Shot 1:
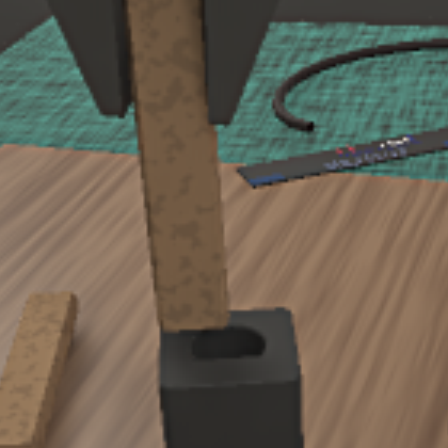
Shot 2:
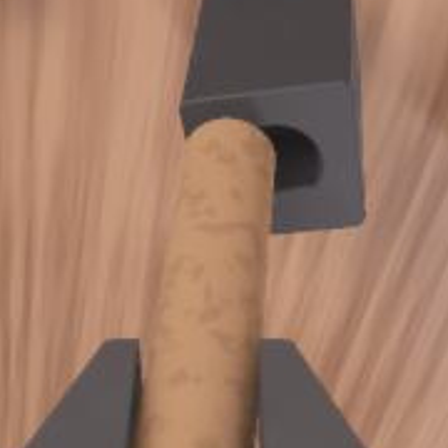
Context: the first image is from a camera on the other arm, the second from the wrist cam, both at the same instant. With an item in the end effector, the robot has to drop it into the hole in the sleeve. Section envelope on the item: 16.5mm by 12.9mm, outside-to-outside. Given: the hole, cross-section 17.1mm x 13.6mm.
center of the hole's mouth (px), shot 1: (227, 345)
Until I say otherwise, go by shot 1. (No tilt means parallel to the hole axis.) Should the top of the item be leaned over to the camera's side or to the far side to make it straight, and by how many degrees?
To the far side, 2.7 degrees.
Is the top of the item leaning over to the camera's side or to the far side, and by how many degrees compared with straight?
To the camera's side, 2.7 degrees.
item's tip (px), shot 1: (193, 317)
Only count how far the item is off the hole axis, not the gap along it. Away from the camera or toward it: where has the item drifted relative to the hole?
Away from it
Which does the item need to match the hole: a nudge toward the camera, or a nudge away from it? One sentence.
It needs a nudge toward the camera.
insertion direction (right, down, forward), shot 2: [0.08, -0.71, 0.70]
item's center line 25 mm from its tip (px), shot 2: (218, 248)
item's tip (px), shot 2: (229, 158)
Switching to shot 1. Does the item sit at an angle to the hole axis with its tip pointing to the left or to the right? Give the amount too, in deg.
0.4° right
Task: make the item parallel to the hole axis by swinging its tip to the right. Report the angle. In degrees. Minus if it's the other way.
-0.4
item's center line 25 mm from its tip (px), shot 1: (184, 221)
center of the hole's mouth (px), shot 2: (275, 167)
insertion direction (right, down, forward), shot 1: [0.05, 0.86, 0.51]
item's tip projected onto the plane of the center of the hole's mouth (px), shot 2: (231, 145)
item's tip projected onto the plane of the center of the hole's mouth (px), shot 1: (194, 334)
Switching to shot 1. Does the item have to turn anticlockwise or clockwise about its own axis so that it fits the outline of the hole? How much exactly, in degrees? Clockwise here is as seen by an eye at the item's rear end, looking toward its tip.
0.3° anticlockwise
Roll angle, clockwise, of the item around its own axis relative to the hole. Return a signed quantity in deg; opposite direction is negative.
0.3
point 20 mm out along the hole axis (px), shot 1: (222, 266)
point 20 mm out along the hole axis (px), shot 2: (270, 232)
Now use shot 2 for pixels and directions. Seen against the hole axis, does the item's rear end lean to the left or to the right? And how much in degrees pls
0.3° right
